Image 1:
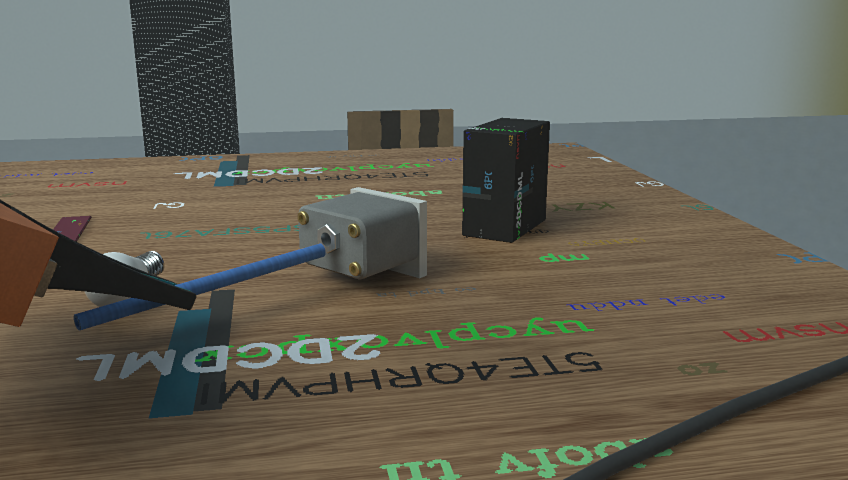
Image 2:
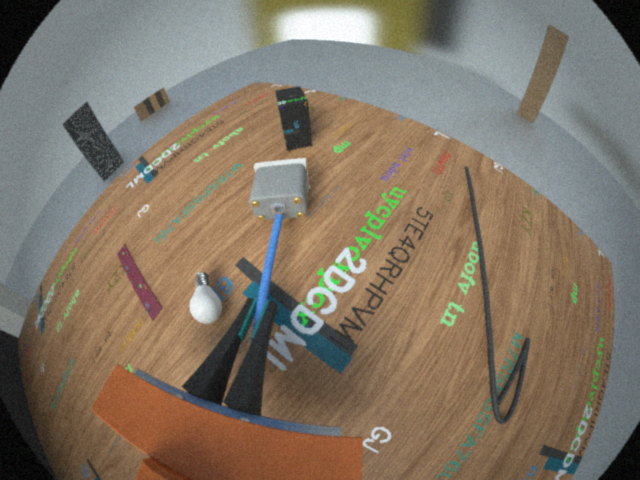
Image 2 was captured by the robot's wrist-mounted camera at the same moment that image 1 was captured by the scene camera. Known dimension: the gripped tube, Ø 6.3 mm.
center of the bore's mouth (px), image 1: (326, 239)
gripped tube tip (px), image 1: (321, 250)
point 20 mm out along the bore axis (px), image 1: (292, 249)
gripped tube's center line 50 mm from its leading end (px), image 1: (223, 279)
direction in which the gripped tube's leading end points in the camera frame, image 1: [0.73, -0.23, 0.64]
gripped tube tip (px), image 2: (279, 216)
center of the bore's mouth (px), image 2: (278, 209)
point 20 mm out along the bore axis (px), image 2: (276, 230)
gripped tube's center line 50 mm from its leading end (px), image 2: (266, 276)
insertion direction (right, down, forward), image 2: [-0.04, -0.86, 0.50]
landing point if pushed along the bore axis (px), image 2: (279, 212)
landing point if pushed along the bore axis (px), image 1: (326, 248)
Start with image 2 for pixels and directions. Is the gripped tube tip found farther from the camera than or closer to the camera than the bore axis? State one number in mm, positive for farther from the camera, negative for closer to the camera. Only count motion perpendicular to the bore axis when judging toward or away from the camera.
4
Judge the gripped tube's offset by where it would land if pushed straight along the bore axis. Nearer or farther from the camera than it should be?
farther
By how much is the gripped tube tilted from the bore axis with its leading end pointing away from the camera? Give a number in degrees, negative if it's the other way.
-4
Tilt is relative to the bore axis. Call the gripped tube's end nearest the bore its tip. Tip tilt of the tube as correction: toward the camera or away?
As correction, the tip should be tilted 4° away from the camera.
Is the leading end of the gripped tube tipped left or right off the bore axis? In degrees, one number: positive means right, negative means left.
6
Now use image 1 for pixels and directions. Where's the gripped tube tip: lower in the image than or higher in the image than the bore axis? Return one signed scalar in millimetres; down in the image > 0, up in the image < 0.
4
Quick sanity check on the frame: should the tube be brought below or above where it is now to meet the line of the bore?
Above
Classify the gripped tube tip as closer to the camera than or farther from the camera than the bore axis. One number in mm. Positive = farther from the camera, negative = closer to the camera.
1
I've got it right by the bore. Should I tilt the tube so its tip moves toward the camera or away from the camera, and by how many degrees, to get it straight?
Tip away from the camera, 8°
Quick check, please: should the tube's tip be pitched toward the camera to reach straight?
No
